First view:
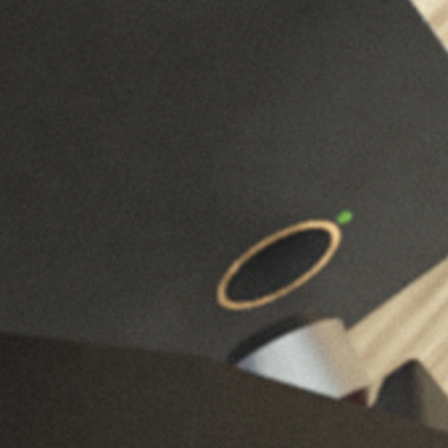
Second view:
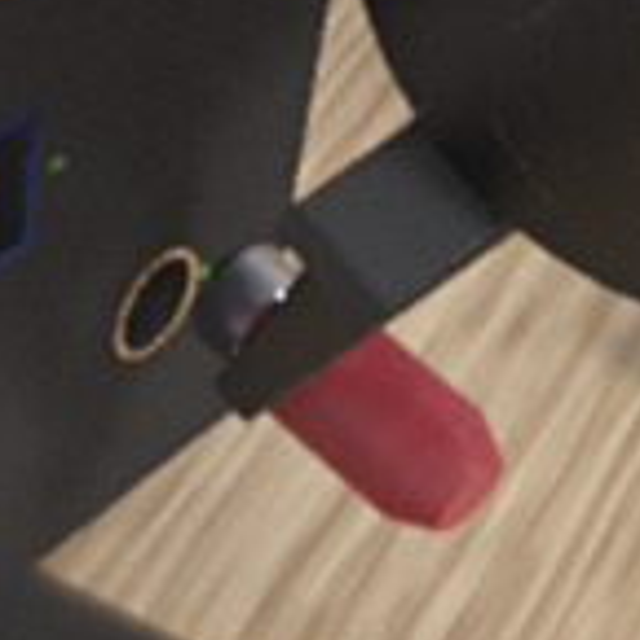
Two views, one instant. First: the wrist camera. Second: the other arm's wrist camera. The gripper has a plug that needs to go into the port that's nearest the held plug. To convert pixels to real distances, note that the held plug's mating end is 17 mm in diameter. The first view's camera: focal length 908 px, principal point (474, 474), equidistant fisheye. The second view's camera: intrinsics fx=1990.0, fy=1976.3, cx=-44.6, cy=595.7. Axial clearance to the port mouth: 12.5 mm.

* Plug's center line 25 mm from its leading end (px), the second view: (340, 384)
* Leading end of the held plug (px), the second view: (221, 281)
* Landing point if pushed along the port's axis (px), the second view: (157, 244)
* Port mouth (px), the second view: (156, 304)
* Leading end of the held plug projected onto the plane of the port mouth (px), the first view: (224, 256)
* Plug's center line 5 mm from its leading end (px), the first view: (288, 371)
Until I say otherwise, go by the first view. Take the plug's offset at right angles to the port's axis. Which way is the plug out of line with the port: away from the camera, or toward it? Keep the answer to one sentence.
It is out of line toward the camera.
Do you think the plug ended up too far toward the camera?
Yes
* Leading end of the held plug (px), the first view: (270, 335)
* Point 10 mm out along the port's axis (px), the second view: (206, 334)
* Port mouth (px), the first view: (279, 266)
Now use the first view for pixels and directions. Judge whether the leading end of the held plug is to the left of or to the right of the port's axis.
Left
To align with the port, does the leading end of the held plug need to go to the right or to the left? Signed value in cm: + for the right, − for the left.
0.56
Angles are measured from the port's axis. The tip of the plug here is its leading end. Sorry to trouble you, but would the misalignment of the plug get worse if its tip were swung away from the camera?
No
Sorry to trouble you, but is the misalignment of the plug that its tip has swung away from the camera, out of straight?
No
